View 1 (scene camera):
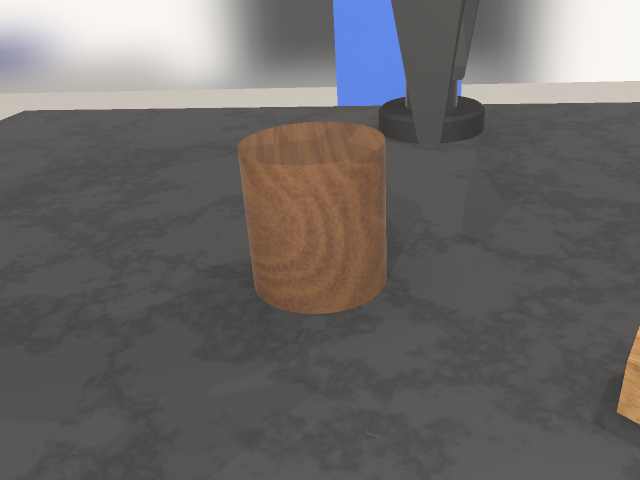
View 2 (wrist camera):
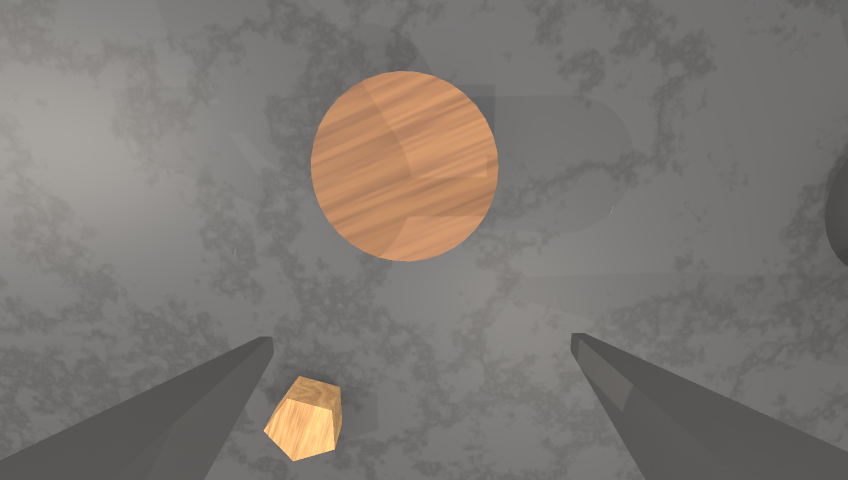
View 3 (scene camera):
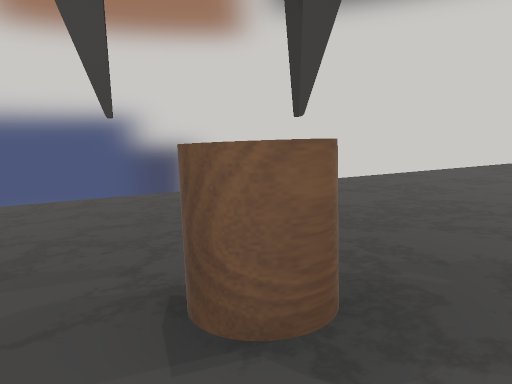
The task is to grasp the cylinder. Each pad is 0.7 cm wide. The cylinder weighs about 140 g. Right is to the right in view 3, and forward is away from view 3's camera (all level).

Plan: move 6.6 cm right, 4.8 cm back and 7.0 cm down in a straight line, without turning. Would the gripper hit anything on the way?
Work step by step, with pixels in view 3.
Path of the gripper's tip: (212, 117) to (356, 264)
Height above the table: 8.4 cm to 1.4 cm
After 6.3 cm, a finger hits the cylinder at (180, 144).
Answer: Yes
